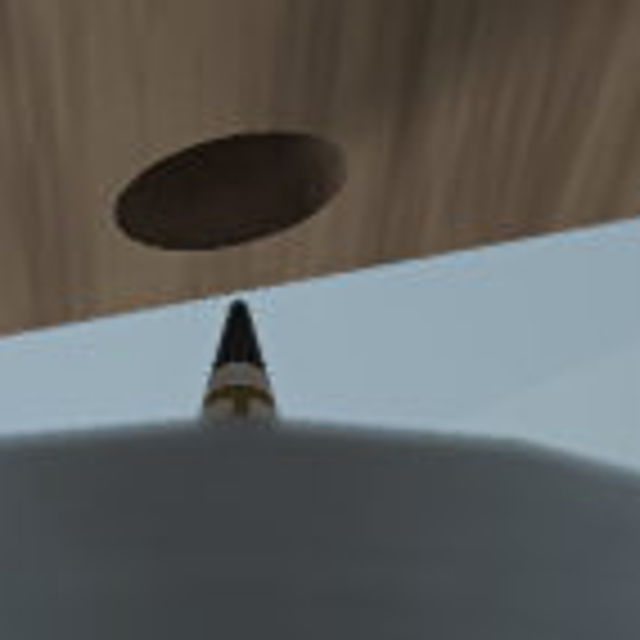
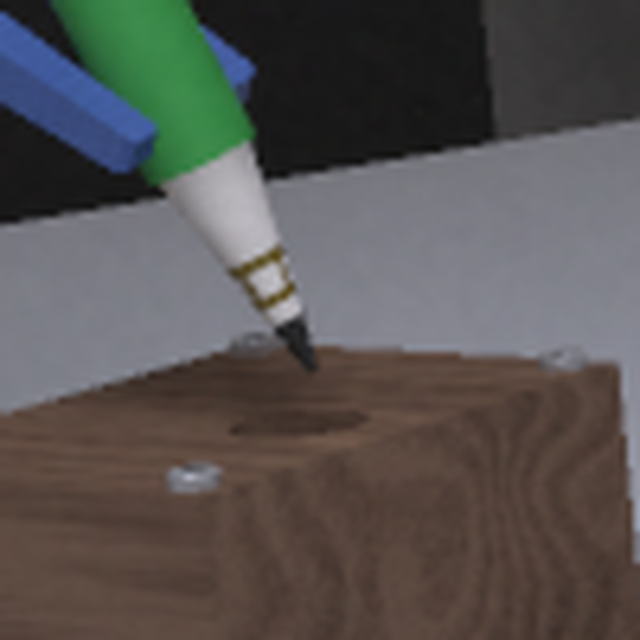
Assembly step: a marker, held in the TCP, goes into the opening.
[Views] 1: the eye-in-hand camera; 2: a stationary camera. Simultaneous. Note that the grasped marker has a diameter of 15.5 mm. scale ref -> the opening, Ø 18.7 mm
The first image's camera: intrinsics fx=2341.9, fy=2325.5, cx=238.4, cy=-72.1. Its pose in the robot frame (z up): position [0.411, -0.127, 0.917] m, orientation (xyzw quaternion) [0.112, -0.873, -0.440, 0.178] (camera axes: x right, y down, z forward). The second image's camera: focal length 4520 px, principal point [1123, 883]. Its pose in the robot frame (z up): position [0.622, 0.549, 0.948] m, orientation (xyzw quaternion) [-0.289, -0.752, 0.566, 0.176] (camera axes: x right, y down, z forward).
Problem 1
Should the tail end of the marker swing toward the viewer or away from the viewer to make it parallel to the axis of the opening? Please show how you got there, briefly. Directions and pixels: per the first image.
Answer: If it were straight, the marker would be seen about 66° from end-on
It's seen about 48° from end-on
Its tail end leans 66 - 48 = 18° toward the viewer, so its leading end points away from the viewer
Answer: away
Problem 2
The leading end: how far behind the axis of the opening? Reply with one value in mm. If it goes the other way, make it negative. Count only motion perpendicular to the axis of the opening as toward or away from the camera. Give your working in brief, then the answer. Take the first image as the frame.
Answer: The first image: leading end at [238, 307], opening at [231, 193]
The second image: leading end at [313, 370], opening at [298, 423]
Let g be the gap along the axis, d the offset away from the first image's camera, and s the offset to the right in the first image
s ≈ -1.5 mm
In the first image it looks 8.7 mm out along the axis: 0.89 g + 0.46 d = 8.7
In the second image it looks 2.7 mm across the axis (right is positive): 0.82 d + 0.57 s = 2.7
Solving: g = 7.5 mm, d = 4.3 mm
Answer: 4.3
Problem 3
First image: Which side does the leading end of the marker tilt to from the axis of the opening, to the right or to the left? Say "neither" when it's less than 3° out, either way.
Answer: right
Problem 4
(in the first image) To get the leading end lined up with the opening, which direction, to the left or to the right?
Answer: right
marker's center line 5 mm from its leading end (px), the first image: [238, 356]
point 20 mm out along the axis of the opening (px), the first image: [289, 430]
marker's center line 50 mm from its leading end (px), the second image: [130, 23]
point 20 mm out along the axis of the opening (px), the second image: [281, 274]
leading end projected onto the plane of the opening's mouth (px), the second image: [320, 427]
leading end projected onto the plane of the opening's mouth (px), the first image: [218, 222]
